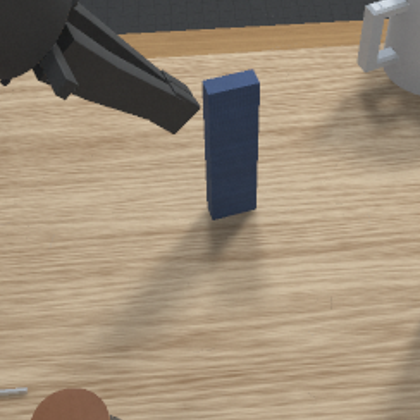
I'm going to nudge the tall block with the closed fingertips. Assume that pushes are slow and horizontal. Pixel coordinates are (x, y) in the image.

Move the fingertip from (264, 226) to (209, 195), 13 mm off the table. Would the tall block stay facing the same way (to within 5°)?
No.
